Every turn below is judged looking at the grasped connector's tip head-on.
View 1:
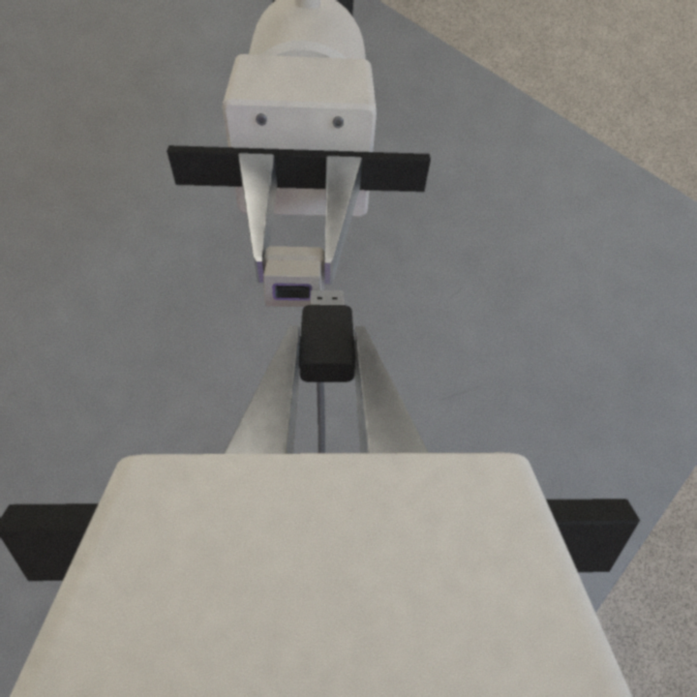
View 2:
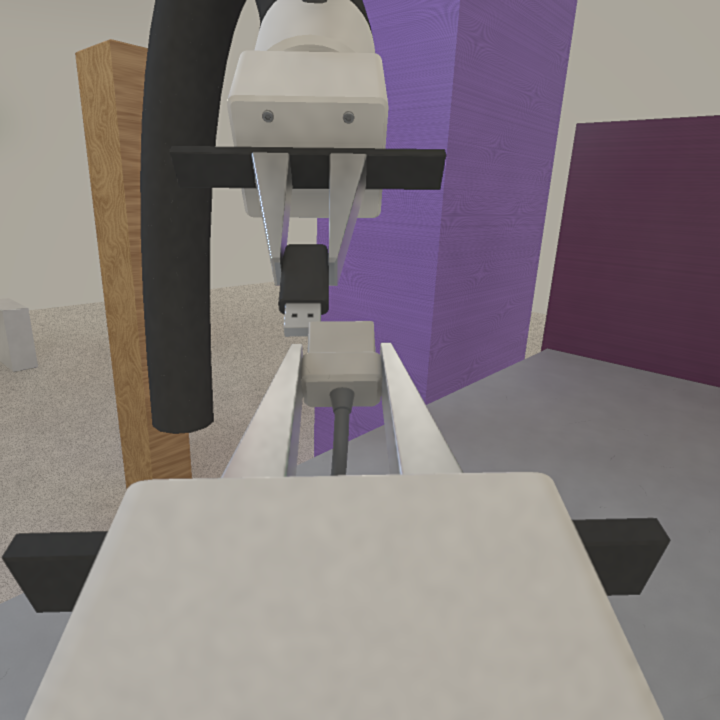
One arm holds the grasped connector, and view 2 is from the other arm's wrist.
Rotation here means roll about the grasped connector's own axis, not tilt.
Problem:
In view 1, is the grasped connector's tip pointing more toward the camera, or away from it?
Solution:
away
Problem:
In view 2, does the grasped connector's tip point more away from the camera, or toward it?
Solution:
toward
